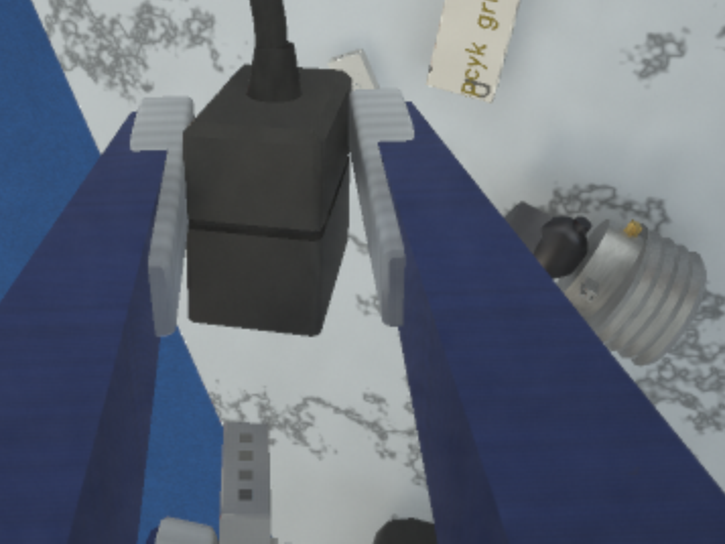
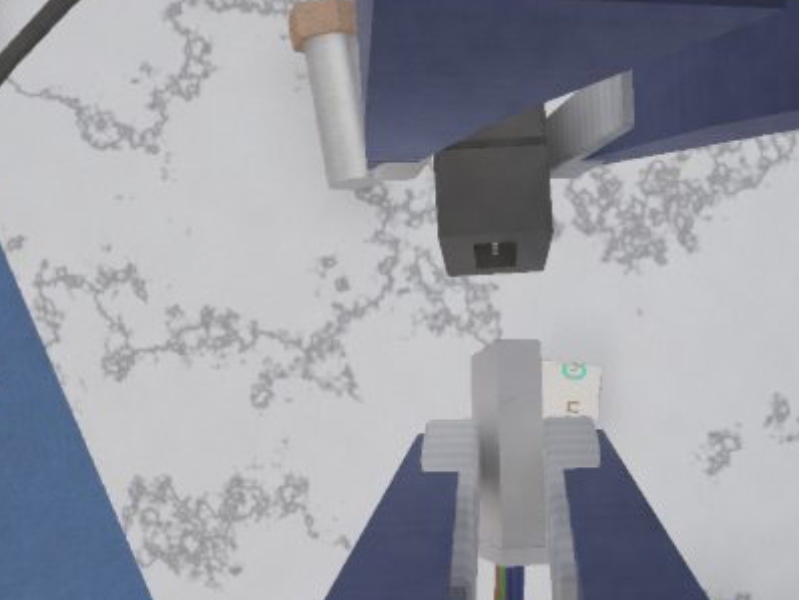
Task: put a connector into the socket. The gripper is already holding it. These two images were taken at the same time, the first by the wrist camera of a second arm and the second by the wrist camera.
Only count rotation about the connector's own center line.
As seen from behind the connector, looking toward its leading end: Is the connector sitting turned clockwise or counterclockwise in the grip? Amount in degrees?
15 degrees clockwise
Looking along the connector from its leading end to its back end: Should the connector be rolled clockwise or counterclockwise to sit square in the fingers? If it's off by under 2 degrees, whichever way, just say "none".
Clockwise
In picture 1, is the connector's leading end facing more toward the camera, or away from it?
Toward
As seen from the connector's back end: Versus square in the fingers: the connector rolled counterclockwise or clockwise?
Clockwise
